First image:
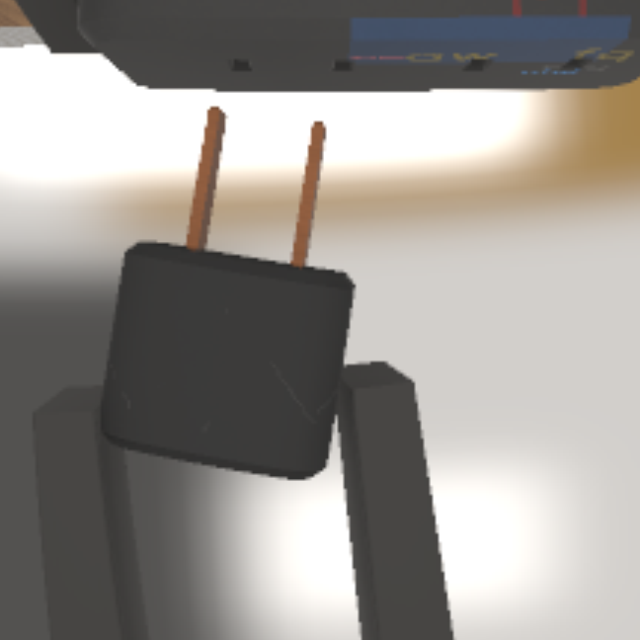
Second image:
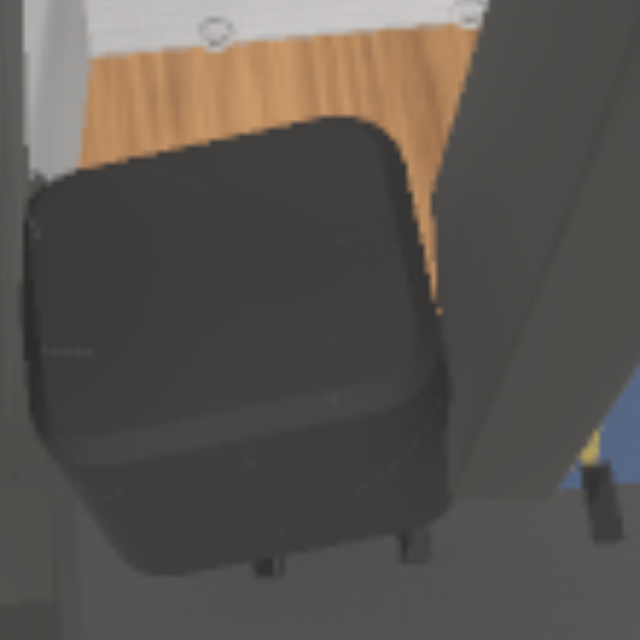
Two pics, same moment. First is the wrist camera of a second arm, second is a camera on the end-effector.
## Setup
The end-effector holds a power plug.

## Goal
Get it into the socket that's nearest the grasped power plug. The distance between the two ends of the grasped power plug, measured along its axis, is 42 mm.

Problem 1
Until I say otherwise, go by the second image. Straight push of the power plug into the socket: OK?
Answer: No. Tilt the power plug's back end 8° right, pivoting on its tip. Twist it 2° clockwise, as seen from its back end. Shift the power plug 3 mm right and 1 mm farther from the camera. Then guide it straight in.
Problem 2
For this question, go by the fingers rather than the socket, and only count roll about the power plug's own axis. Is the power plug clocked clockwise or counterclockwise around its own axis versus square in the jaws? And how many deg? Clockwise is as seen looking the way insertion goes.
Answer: Counterclockwise, 8°
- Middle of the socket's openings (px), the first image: [291, 65]
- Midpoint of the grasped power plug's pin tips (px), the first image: [269, 116]
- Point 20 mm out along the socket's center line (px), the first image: [290, 227]
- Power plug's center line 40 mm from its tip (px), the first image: [219, 435]
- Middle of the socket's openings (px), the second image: [338, 530]
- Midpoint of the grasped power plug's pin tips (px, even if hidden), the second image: [307, 508]
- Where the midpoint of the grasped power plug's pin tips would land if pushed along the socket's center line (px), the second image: [307, 536]
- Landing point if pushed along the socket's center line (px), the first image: [269, 66]
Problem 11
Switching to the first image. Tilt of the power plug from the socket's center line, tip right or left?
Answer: Right
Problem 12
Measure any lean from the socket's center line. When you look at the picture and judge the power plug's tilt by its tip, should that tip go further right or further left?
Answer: The tip should go further left.
